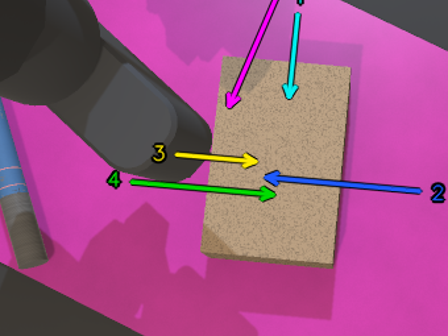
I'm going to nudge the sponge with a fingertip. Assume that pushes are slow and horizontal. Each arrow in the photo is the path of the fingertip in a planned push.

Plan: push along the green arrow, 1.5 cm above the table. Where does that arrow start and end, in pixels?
From (132, 181) to (272, 194)

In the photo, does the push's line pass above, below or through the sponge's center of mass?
Below it

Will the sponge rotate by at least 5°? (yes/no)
yes
